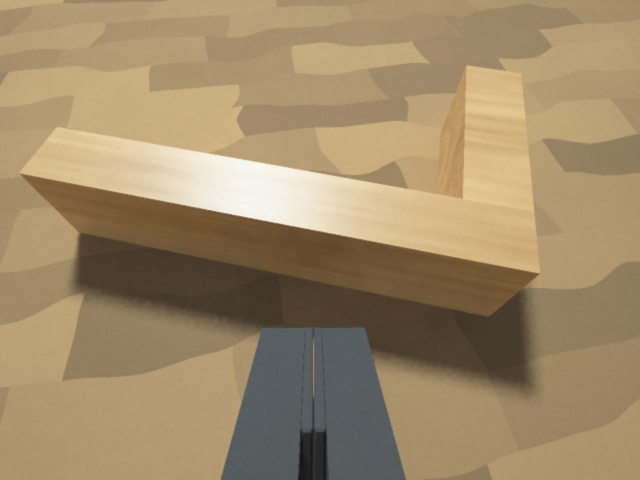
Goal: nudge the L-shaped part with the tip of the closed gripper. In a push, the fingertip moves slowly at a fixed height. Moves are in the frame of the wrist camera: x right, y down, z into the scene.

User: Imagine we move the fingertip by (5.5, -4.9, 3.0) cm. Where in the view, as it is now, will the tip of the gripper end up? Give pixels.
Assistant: (466, 191)

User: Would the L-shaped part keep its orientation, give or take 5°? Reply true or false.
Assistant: false

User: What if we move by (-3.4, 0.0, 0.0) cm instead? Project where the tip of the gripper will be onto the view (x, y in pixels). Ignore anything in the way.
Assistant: (192, 349)

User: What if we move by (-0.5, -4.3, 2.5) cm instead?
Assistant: (300, 204)

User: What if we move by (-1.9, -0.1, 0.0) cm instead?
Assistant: (246, 346)

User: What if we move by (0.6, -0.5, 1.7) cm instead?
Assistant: (332, 319)
